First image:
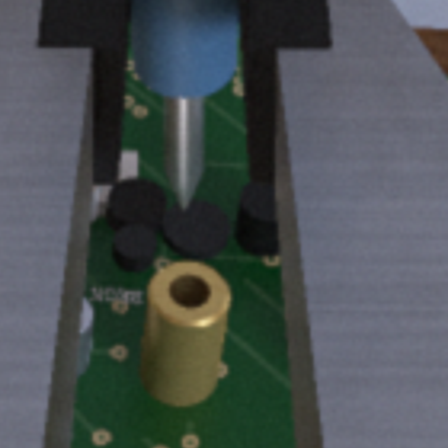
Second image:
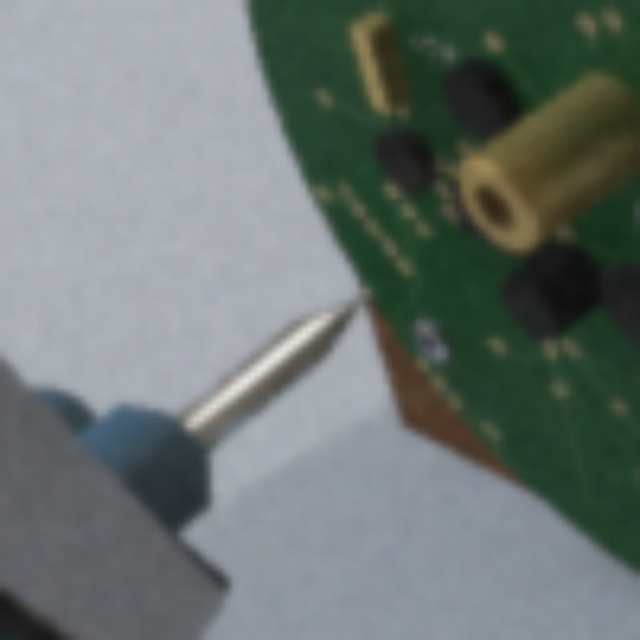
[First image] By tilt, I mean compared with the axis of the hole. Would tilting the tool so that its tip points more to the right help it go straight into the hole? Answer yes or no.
no

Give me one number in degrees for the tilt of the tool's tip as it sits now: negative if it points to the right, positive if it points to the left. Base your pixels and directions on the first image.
-5°

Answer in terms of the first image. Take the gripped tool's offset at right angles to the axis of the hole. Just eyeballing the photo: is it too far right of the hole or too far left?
It's too far left.

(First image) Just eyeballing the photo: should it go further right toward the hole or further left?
It should go further right.

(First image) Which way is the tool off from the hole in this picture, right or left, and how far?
Left, 2 mm

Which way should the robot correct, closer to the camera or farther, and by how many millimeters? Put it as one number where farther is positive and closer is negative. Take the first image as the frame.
+2 mm
